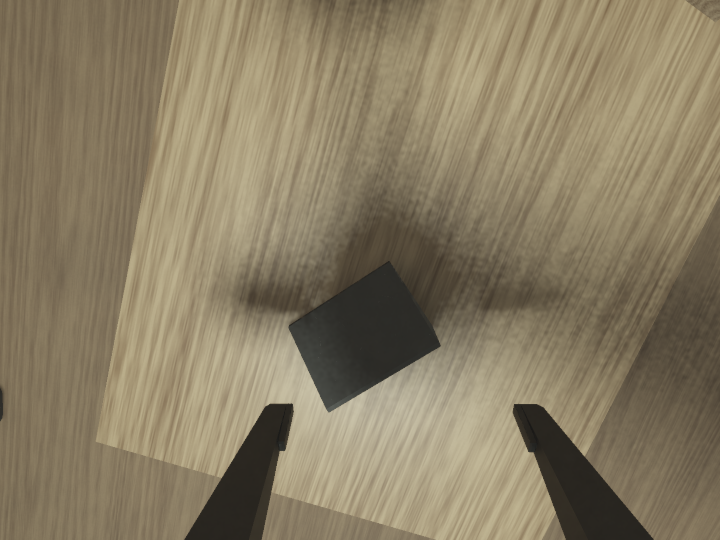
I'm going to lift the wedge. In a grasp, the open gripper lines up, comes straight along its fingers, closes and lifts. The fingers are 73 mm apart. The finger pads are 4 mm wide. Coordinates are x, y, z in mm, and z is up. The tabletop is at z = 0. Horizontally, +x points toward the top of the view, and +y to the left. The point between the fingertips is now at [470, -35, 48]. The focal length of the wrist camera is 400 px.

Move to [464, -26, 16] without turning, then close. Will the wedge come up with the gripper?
No.

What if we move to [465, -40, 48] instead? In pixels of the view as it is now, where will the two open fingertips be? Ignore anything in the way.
[307, 419] and [525, 420]

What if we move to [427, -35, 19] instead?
[310, 459] and [480, 460]

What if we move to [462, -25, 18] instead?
[283, 383] and [461, 384]
